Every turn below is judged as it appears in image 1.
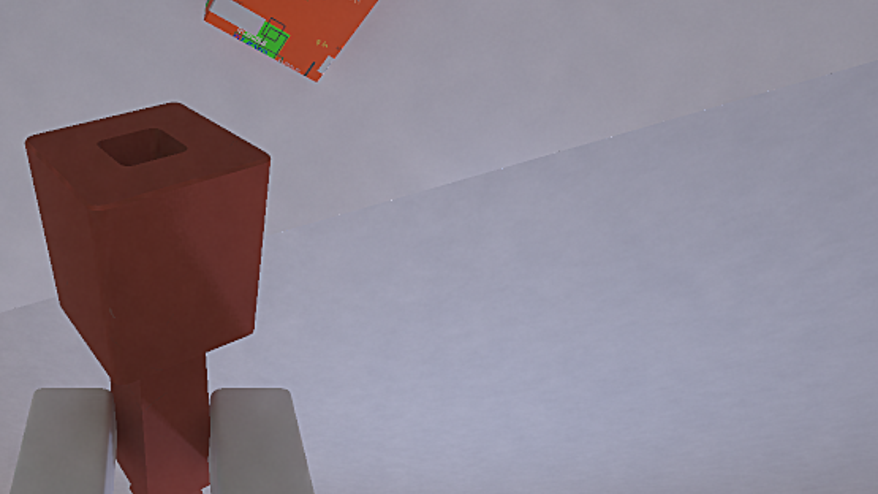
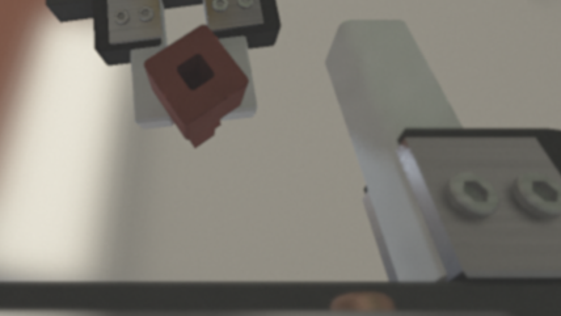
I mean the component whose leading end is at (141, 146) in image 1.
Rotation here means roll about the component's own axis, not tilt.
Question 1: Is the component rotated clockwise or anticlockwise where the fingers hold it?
Anticlockwise
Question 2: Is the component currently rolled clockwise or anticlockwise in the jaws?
Anticlockwise
